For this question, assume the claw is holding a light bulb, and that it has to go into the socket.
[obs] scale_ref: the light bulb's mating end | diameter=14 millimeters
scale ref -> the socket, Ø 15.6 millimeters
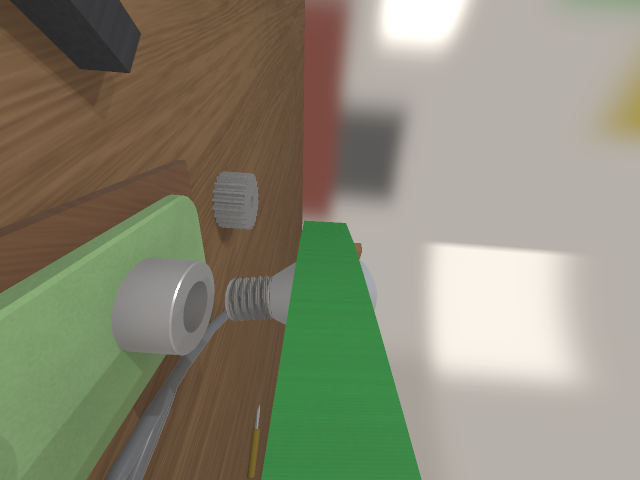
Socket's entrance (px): [196, 306]
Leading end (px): [233, 299]
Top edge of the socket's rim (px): [201, 281]
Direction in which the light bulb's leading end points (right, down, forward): [-0.99, 0.07, 0.08]
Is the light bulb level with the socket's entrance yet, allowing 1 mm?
No
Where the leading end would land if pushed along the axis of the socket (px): [201, 296]
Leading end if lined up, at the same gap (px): [229, 308]
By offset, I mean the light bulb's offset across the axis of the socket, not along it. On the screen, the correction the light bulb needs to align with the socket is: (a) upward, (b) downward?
(b) downward
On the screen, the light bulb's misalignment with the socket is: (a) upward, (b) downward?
(a) upward
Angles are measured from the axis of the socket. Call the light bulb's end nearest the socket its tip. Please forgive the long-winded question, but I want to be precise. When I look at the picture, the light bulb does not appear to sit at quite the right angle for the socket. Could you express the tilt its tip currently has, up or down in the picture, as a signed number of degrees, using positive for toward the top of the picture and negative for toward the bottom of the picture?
-6.8°
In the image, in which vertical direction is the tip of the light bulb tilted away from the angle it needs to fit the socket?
Down
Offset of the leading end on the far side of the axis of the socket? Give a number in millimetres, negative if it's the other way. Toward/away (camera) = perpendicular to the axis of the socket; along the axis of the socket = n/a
2
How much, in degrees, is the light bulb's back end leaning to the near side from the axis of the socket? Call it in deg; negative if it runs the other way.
7.4
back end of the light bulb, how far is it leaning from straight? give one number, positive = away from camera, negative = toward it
-7.4°
